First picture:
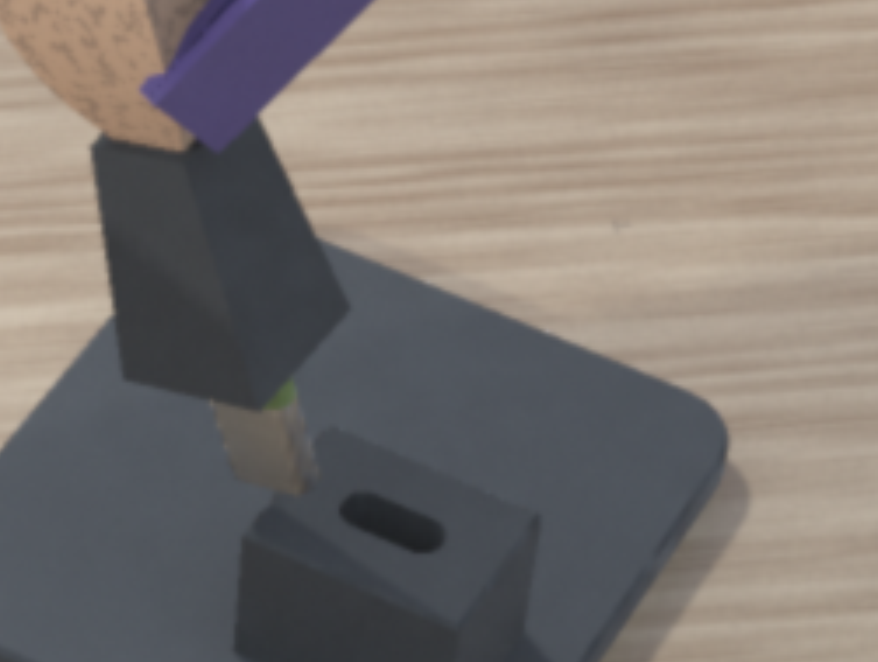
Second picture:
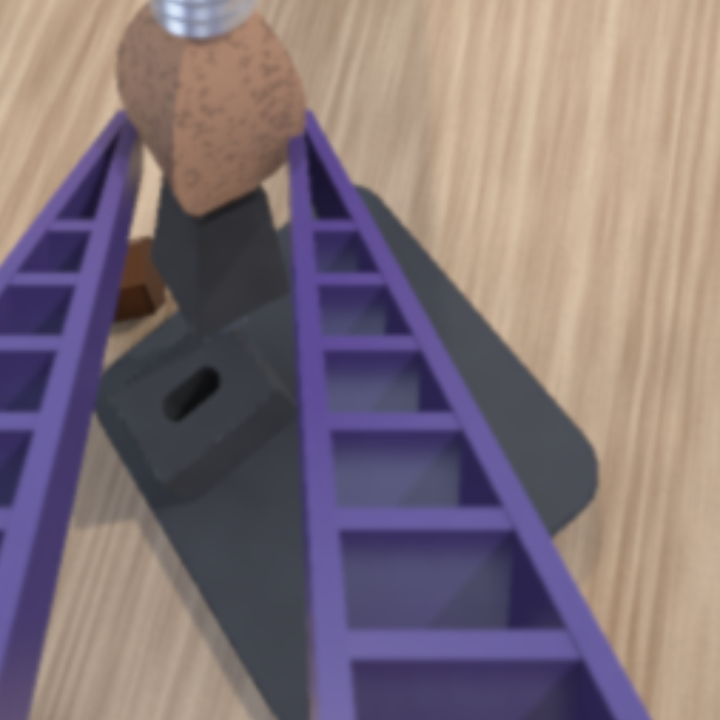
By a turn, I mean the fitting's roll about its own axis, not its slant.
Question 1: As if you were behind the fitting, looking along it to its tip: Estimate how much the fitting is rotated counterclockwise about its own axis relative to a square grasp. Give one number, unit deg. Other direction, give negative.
30
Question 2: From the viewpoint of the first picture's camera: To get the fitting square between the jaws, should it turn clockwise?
yes
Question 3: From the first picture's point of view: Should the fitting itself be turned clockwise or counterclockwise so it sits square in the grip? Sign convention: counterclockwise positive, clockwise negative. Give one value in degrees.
-30
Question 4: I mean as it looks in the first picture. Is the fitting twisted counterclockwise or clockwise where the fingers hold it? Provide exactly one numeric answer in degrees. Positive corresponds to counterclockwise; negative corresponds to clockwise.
30
